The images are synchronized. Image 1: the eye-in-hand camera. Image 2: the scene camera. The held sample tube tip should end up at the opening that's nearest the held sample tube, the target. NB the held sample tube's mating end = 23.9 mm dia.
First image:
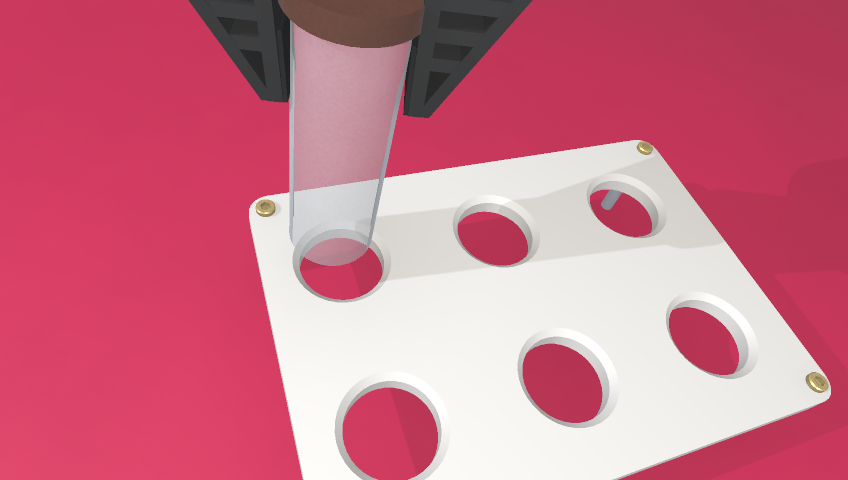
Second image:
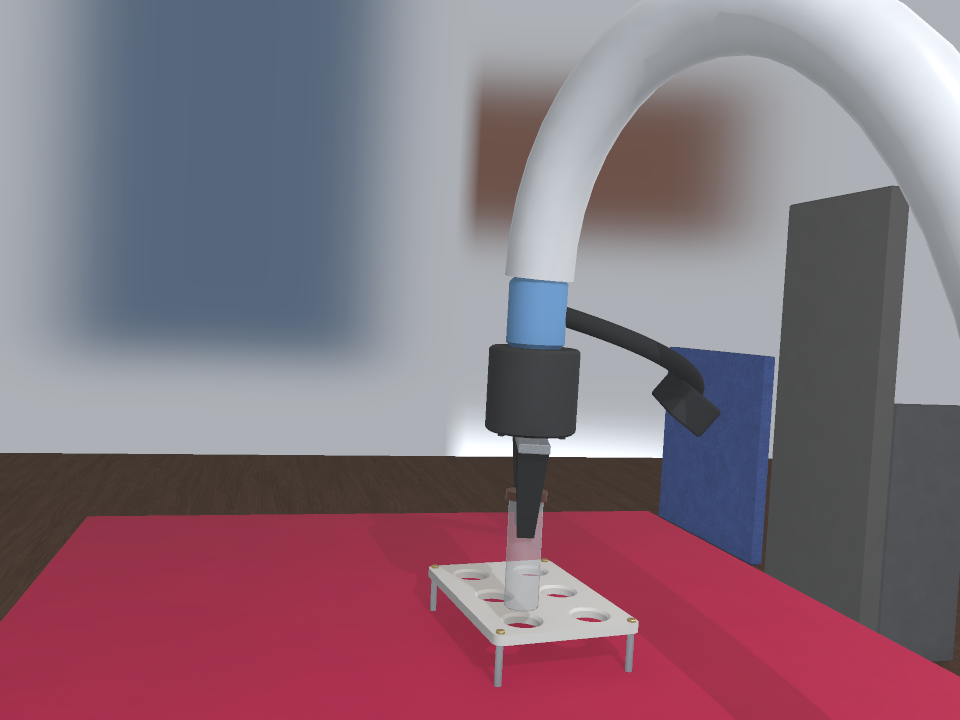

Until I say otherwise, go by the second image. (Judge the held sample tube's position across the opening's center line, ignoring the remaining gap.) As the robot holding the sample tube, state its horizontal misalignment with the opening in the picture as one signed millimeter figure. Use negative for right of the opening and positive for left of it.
+1.2 mm
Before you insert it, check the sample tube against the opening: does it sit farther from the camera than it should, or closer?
Closer
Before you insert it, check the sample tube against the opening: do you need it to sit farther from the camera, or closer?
Farther
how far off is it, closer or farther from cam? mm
closer, 4.1 mm
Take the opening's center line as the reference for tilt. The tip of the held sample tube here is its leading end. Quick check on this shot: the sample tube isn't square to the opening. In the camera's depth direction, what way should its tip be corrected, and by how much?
Away from the camera, 2°
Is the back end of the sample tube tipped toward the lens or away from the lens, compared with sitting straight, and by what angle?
Away from the lens, 2°
